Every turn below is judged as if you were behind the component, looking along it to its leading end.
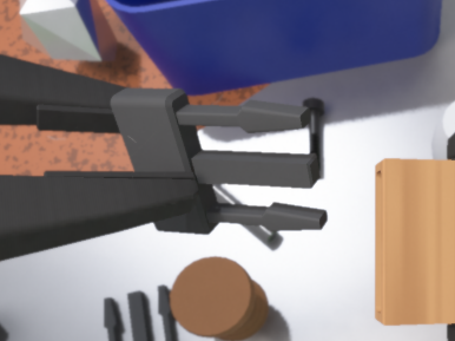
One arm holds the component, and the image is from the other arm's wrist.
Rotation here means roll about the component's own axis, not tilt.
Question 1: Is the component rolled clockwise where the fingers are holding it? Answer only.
no
